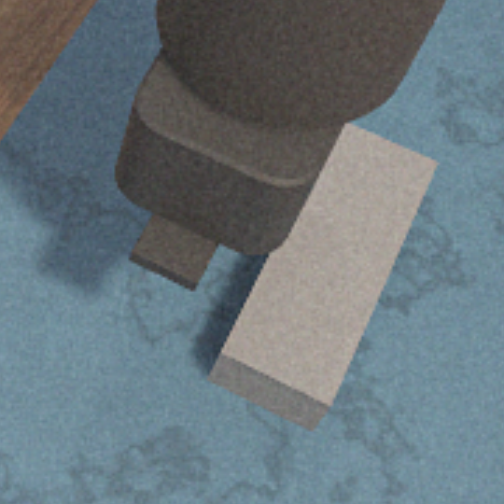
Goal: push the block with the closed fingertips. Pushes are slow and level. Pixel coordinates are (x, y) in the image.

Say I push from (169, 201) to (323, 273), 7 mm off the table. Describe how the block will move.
It slides along with almost no turn.
